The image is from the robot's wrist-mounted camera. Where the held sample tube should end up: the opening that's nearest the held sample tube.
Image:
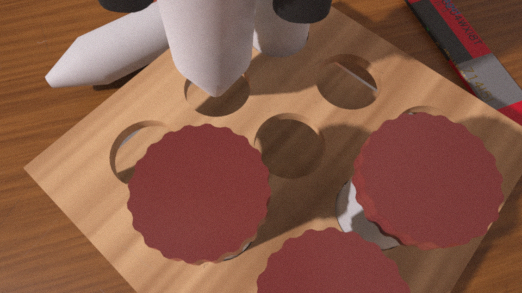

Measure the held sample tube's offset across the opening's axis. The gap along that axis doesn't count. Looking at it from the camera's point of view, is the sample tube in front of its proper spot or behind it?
front
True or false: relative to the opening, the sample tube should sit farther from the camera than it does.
True
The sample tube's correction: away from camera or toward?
Away from the camera.
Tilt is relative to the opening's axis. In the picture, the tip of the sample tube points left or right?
left
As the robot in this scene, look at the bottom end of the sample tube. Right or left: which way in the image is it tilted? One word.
left
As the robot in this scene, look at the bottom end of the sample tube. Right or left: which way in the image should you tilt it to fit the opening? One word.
right
